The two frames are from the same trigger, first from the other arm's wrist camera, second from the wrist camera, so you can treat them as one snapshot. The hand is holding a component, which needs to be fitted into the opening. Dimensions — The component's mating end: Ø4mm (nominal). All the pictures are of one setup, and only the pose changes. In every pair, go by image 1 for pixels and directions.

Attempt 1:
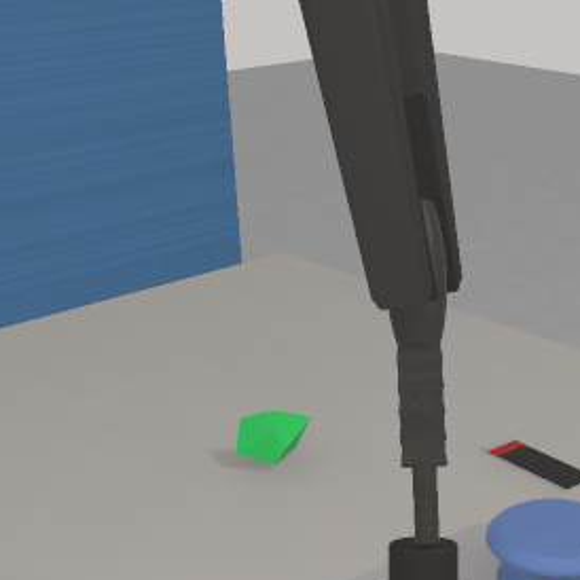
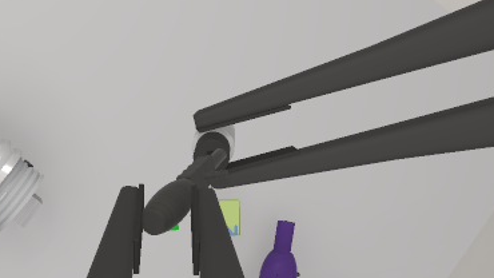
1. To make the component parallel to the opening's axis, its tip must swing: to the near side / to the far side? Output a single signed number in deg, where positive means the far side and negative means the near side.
18

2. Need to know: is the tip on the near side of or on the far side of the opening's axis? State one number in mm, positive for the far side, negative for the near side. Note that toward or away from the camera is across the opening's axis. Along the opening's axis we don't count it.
-3
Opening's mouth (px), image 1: (423, 543)

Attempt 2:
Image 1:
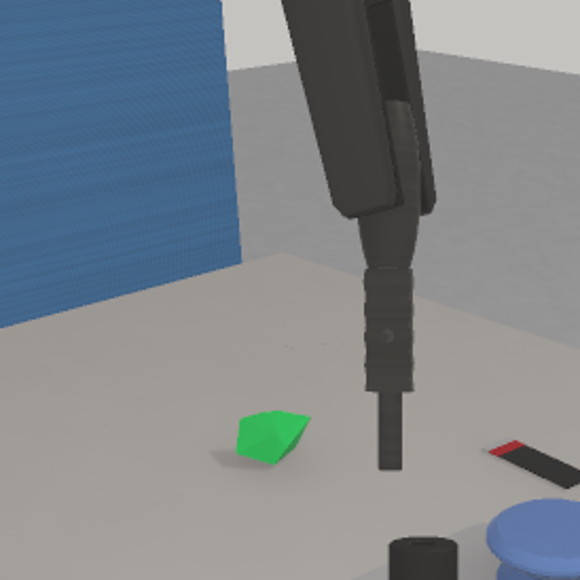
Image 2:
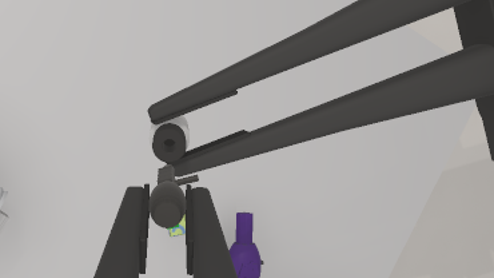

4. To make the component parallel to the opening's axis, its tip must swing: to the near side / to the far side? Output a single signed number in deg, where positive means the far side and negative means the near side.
0

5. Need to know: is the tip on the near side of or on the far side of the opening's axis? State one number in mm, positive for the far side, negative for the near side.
2
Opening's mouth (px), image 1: (423, 543)

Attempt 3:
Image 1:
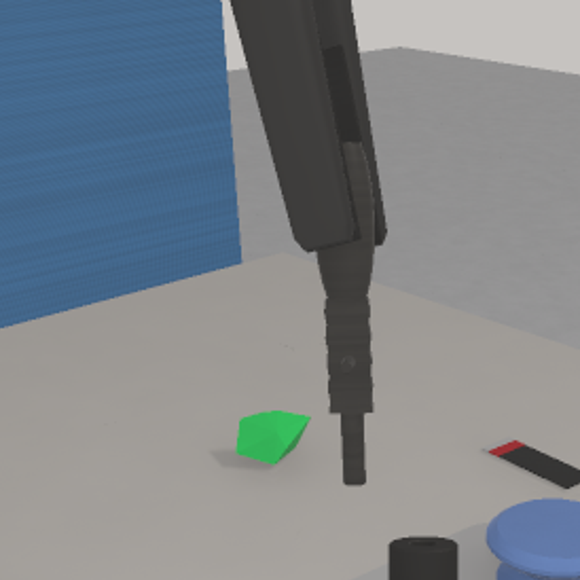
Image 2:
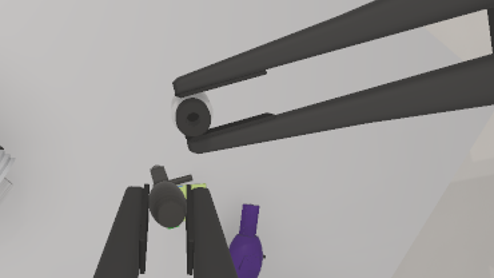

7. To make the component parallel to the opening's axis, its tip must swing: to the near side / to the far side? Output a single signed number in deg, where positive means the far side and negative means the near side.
-4

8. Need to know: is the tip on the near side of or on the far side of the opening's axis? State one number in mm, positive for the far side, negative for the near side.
16
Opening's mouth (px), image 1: (423, 543)
